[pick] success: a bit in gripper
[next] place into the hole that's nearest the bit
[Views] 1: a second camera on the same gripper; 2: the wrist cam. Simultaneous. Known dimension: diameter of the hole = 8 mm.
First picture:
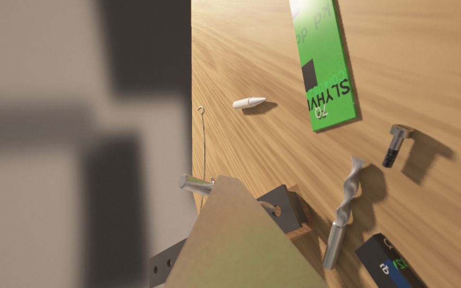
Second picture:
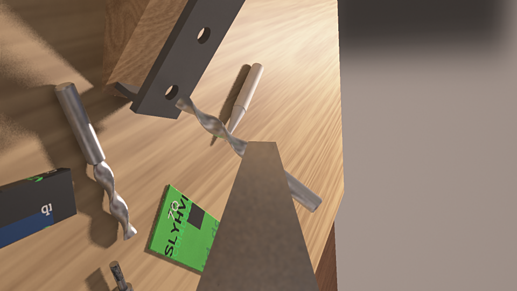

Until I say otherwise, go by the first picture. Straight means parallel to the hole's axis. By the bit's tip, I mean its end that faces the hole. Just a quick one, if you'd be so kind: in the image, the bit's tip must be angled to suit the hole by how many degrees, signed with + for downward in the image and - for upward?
-8.8°
